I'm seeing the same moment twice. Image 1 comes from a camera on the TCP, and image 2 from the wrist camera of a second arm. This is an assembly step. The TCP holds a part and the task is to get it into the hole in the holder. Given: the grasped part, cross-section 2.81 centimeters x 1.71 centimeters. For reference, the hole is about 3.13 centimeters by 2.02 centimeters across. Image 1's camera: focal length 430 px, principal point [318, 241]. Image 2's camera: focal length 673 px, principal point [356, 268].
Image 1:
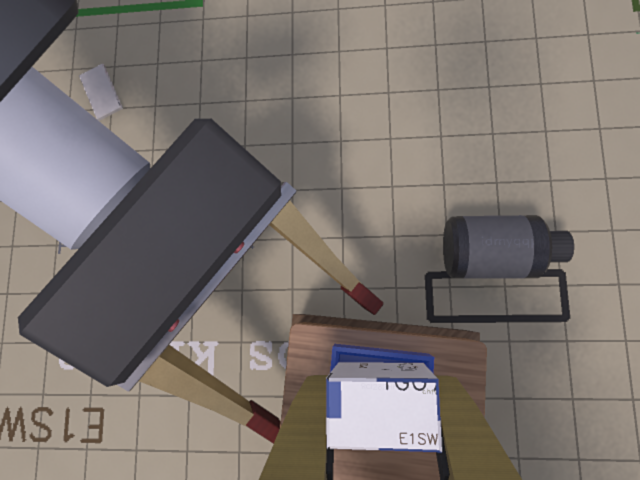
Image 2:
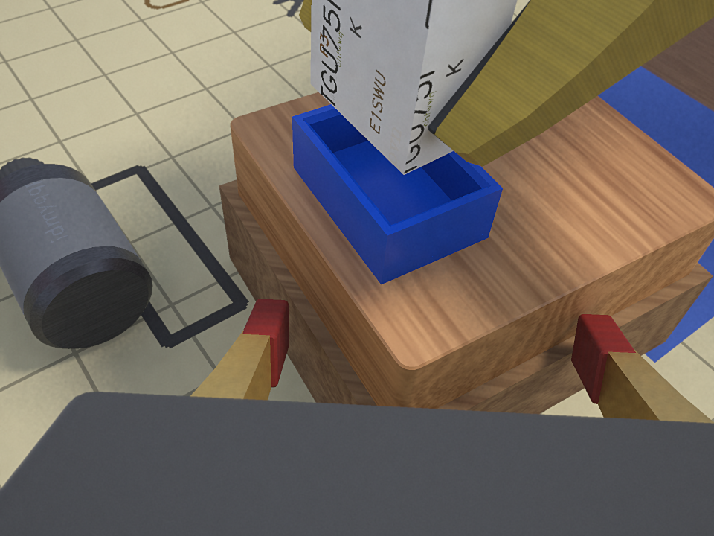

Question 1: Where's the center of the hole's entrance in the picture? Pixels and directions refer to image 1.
[380, 388]
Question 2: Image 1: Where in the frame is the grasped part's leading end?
[381, 388]
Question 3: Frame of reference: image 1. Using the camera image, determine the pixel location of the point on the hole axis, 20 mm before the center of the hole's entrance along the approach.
[382, 399]
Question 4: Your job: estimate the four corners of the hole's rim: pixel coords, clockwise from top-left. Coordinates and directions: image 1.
[338, 354], [426, 363], [423, 423], [334, 412]
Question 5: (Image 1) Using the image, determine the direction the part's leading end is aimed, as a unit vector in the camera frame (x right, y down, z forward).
[0.13, 0.17, 0.98]
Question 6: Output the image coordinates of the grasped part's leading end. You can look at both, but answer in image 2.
[392, 113]
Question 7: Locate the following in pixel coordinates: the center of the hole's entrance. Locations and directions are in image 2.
[393, 151]
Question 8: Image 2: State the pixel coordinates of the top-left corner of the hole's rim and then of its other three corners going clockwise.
[309, 120], [394, 93], [483, 184], [392, 220]
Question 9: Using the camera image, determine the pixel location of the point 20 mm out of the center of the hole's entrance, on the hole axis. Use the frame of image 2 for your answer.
[403, 61]
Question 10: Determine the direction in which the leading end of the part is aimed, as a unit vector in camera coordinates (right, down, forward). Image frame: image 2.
[-0.07, 0.61, 0.79]
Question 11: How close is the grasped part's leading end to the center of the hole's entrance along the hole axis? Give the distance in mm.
9.5 mm
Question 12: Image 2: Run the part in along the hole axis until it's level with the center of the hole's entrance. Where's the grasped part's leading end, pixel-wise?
[387, 153]
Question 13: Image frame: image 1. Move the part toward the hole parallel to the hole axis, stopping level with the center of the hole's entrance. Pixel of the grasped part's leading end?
[380, 384]
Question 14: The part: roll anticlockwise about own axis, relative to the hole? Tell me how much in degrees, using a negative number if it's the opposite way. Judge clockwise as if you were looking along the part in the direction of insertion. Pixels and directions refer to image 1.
+6
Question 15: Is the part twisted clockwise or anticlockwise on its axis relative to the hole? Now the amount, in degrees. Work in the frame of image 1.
Anticlockwise, 6°
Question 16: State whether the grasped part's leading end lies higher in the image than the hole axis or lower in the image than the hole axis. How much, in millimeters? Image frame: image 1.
Higher, 1.4 mm
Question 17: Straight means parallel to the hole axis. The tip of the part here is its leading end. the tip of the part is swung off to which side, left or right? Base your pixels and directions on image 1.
right
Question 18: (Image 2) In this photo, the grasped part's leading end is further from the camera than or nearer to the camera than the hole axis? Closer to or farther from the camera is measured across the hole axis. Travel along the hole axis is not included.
Nearer
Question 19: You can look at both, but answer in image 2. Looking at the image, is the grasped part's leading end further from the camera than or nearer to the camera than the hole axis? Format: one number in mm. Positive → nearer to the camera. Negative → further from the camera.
+0.9
